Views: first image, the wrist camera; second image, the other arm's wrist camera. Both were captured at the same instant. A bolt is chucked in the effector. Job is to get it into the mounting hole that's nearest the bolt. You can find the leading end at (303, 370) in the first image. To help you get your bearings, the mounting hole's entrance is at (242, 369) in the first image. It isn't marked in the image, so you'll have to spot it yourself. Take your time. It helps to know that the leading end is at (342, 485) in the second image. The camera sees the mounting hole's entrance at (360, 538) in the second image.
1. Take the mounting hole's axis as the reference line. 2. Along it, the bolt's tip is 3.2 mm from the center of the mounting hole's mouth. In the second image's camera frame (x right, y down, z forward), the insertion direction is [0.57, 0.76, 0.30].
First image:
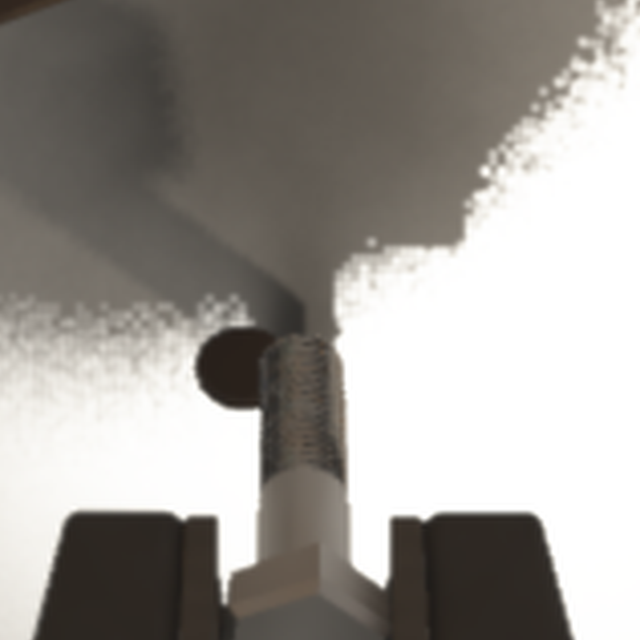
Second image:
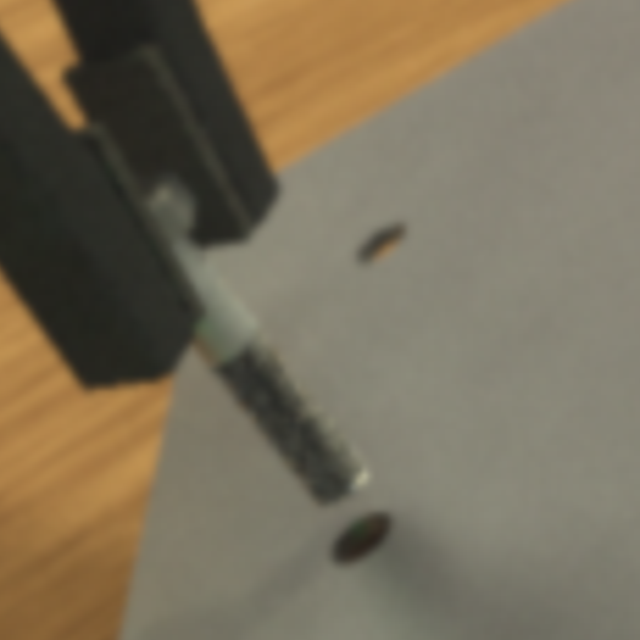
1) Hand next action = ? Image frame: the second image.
Shift the bolt 1.7 mm to the left and 4.1 mm nearer to the camera. Then guide it straight in.
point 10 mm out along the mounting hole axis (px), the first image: (239, 441)
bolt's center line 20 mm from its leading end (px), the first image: (303, 526)
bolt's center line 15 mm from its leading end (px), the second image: (249, 366)
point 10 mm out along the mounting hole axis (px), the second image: (298, 459)
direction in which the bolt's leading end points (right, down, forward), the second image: [0.57, 0.76, 0.30]
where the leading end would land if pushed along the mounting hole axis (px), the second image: (362, 510)
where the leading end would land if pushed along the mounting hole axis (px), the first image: (303, 348)
